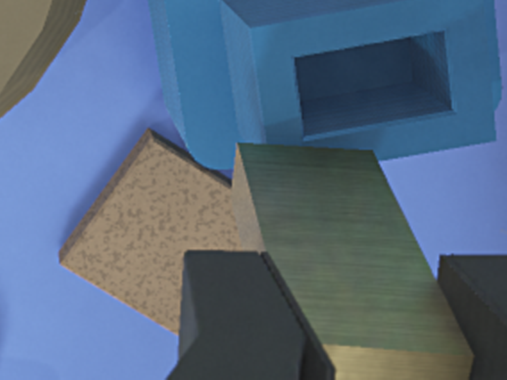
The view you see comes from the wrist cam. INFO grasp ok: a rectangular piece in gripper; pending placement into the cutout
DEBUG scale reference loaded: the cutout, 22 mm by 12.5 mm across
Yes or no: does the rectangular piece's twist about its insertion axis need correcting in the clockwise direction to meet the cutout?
No

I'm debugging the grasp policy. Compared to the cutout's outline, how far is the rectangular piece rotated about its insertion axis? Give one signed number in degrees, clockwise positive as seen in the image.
12°

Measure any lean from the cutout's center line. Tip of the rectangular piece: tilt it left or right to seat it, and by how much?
Left by 6°

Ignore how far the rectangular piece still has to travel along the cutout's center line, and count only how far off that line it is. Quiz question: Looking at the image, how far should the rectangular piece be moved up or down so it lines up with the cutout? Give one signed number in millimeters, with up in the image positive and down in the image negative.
+13 mm

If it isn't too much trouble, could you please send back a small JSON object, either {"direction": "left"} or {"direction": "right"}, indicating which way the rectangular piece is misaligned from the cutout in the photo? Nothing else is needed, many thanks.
{"direction": "left"}

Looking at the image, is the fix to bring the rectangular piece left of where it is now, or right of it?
The fix is to bring it right.

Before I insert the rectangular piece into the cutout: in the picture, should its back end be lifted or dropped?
Lifted

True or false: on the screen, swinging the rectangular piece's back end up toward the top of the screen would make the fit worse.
False

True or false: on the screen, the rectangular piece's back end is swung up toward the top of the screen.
False
